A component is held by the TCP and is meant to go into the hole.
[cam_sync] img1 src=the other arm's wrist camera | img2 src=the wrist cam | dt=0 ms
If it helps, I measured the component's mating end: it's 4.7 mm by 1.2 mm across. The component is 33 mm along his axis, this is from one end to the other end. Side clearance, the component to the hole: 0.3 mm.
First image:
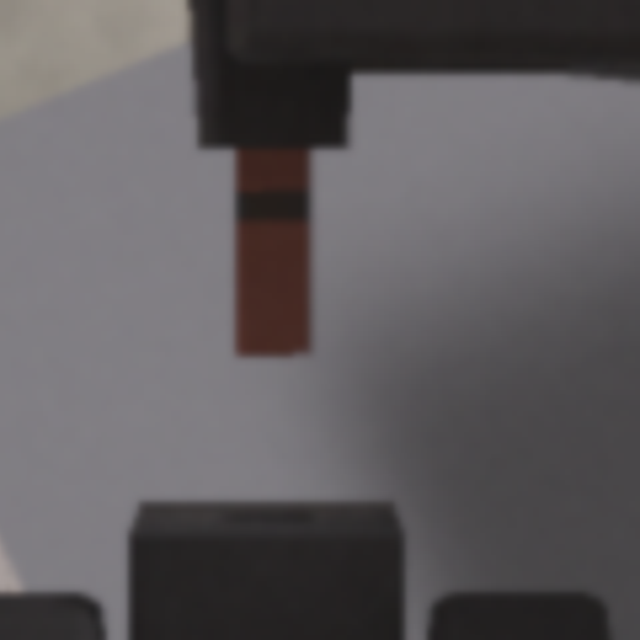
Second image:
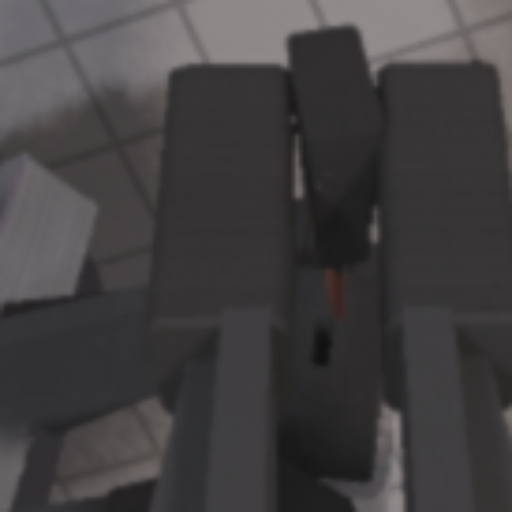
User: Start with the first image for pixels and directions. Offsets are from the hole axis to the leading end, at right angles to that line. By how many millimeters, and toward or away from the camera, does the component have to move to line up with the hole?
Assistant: 1.4 mm toward the camera.
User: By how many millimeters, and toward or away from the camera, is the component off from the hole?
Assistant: 1.4 mm away from the camera.
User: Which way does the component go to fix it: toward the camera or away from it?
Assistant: Toward the camera, 1.4 mm.
